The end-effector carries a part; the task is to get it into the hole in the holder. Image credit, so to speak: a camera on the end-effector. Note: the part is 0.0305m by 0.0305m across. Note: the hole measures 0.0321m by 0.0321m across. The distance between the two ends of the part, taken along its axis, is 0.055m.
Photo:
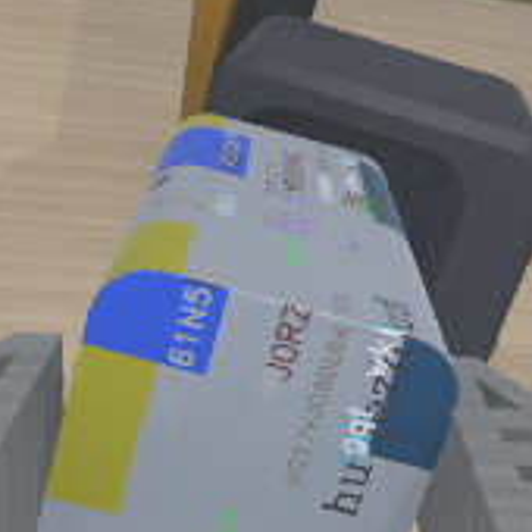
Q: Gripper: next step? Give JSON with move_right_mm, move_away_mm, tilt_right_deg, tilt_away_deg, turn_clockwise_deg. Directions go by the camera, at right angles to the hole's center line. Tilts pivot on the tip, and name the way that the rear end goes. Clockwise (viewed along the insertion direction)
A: {"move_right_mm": 9.3, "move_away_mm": 1.5, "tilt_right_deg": -6, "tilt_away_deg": 4, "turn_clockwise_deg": 1}
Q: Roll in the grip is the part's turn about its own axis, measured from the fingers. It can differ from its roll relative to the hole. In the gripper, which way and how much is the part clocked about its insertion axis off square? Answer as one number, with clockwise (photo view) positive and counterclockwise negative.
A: 13°
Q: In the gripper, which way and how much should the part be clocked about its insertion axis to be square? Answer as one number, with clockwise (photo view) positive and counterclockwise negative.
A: -13°
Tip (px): [258, 235]
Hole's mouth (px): [324, 238]
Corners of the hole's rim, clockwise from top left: [250, 107], [464, 173], [394, 361], [196, 296]
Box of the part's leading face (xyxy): [128, 104, 395, 357]
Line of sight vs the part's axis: 20 degrees
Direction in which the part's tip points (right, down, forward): [0.05, -0.25, 0.97]
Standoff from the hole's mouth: 9.2 mm
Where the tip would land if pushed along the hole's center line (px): [267, 211]
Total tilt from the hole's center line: 7 degrees
